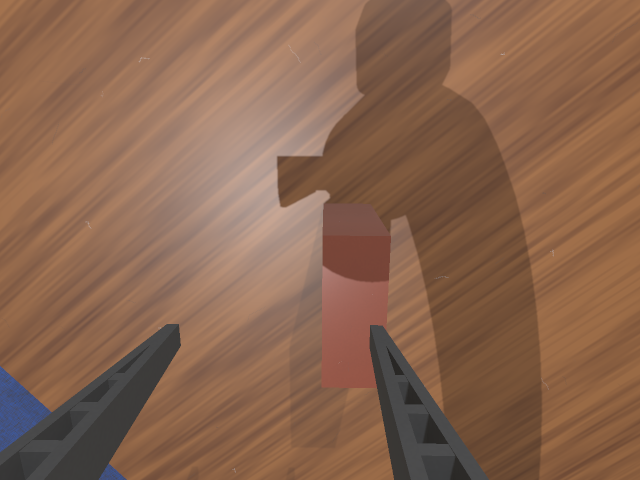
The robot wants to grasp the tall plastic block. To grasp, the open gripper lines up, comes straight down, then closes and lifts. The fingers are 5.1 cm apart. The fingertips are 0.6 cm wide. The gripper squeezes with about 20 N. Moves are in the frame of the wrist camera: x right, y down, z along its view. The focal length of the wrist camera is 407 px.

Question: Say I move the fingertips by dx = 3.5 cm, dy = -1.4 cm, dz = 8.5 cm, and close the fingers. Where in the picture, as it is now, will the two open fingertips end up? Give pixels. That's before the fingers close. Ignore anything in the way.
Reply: [314, 263] and [421, 263]

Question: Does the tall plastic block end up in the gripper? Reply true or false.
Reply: true

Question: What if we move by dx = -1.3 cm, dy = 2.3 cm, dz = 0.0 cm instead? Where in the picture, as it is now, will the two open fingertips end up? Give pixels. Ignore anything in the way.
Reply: [133, 420] and [322, 421]

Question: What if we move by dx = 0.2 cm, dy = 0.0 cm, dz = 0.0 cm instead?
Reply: [188, 335] and [378, 336]

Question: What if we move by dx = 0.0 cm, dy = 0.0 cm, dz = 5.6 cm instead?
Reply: [227, 302] and [352, 303]
